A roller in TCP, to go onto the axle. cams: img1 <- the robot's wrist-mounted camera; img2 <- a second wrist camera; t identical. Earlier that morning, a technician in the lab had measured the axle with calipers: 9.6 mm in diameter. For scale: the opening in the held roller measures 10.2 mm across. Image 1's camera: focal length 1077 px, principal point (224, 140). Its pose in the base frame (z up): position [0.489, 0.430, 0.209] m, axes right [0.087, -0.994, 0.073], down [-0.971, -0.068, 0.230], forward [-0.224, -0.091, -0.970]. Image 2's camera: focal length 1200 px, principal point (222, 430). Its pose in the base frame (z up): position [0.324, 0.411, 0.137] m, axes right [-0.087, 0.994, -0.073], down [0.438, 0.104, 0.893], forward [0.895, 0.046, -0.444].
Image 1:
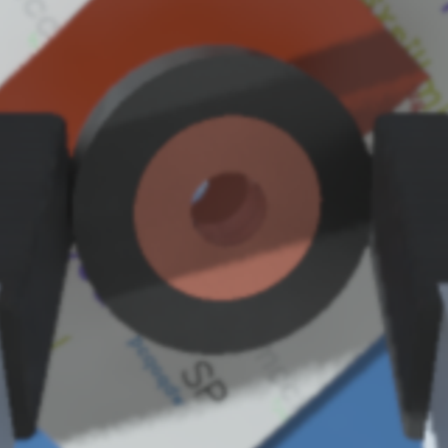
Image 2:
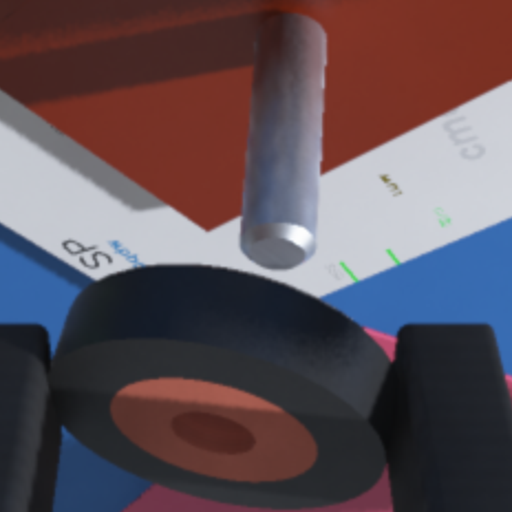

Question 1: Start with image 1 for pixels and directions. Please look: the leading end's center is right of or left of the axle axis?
right
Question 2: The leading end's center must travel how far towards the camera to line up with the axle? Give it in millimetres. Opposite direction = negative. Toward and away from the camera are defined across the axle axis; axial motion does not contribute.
-1.6
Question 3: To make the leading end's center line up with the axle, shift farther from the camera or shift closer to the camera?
farther
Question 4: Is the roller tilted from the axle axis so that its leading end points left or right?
left
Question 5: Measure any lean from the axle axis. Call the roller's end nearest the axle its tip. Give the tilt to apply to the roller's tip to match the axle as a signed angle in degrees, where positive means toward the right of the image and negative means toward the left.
+8.9°
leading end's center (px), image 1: (212, 189)
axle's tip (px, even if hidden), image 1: (176, 179)
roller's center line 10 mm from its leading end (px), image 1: (228, 209)
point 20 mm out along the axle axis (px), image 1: (180, 219)
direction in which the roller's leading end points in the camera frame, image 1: [-0.23, -0.22, 0.95]
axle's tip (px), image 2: (277, 254)
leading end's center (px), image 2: (232, 359)
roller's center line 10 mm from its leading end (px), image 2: (213, 432)
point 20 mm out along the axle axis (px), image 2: (268, 397)
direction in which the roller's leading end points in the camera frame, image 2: [0.23, -0.87, 0.43]
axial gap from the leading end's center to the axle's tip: 14.0 mm
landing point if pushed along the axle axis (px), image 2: (240, 263)
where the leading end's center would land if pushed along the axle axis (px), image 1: (206, 163)
